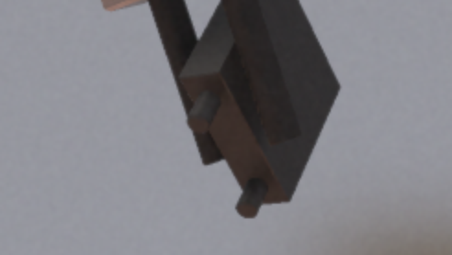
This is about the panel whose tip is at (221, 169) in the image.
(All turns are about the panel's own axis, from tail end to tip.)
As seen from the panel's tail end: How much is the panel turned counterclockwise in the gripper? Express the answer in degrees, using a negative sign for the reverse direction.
+9
